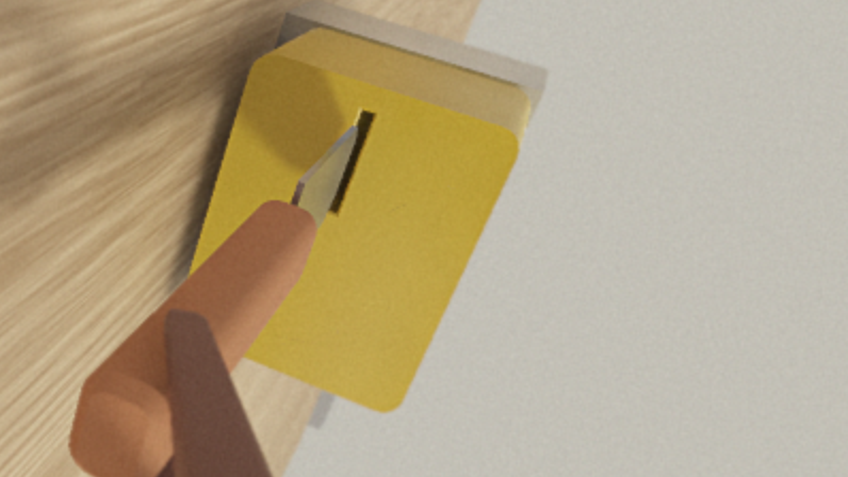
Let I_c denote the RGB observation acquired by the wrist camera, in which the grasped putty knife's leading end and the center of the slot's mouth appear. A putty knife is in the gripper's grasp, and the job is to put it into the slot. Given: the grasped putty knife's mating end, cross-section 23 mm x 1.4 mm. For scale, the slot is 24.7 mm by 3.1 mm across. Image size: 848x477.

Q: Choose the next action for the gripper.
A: It's lined up and straight, so push it straight in.
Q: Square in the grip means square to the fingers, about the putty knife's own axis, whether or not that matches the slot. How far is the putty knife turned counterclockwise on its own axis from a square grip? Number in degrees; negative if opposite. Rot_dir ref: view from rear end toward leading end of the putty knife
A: 0.0
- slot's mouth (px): [348, 163]
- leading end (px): [344, 167]
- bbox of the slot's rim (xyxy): [324, 109, 374, 214]
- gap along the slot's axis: 4 mm
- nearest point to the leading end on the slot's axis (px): [345, 167]
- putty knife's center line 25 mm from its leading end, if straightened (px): [319, 195]
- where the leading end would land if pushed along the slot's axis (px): [347, 163]
